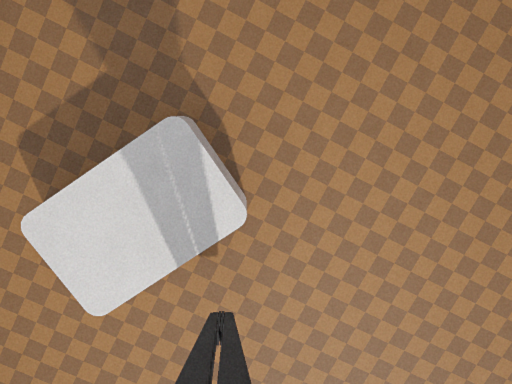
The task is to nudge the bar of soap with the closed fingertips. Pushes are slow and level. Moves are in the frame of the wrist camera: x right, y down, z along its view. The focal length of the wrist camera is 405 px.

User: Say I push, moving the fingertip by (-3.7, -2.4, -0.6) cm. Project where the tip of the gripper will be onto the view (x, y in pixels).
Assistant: (132, 264)

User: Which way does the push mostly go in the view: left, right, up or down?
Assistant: left

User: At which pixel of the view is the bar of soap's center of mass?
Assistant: (141, 213)

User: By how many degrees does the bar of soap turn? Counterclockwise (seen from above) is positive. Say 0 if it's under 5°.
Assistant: -18

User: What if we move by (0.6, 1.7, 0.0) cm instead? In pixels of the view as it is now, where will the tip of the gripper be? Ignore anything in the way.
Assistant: (235, 356)

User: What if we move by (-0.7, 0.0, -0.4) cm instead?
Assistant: (203, 320)
